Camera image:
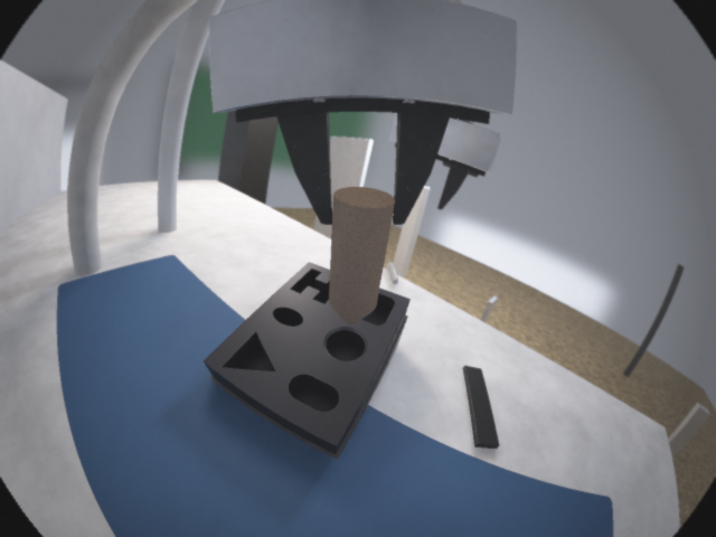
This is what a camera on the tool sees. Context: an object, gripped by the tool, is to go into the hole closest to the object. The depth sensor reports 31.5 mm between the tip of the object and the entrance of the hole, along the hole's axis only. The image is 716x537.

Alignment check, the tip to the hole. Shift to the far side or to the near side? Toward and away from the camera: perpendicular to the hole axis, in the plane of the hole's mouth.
far side
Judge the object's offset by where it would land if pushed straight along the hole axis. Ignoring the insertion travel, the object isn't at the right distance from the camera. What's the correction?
Move it farther from the camera.
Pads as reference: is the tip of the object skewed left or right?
left
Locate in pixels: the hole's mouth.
(345, 343)
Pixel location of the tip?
(350, 319)
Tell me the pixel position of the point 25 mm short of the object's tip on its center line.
(353, 291)
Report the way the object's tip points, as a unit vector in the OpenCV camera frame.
[-0.09, 0.81, 0.58]
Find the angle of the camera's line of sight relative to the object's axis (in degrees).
43
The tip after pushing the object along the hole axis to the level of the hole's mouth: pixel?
(347, 346)
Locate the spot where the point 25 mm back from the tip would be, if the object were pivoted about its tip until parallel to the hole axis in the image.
(353, 292)
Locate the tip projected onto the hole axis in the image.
(348, 315)
